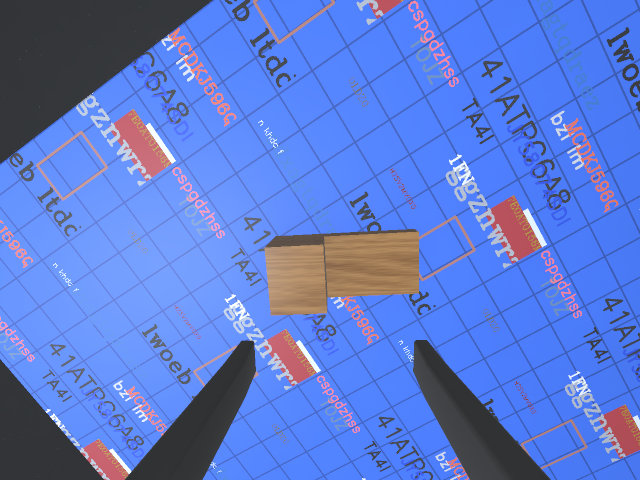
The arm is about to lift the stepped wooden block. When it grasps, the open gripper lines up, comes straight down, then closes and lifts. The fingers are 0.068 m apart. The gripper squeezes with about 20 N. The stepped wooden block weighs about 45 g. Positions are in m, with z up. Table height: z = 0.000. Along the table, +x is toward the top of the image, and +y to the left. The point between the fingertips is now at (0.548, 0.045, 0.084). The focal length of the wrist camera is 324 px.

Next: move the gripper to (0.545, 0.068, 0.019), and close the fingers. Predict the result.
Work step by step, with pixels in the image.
Open fingertips: (242, 304) and (349, 303)
Their height above the table: 0.019 m
Way in: clear.
The fingers overlap it by 0.017 m from their tips.
Width at the pads: 0.032 m
Once gripped, the pads press on it head-on.
Weight: about 45 g
Center of mass: (325, 268), 0.025 m horizontally from the middle of where it's gripped
The pads can hold that.
Answer: It's held firmly, and lifts cleanly.

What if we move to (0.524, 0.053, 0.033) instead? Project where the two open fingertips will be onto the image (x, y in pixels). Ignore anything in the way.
(262, 346) and (376, 346)

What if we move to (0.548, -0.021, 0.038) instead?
(389, 315) and (512, 314)
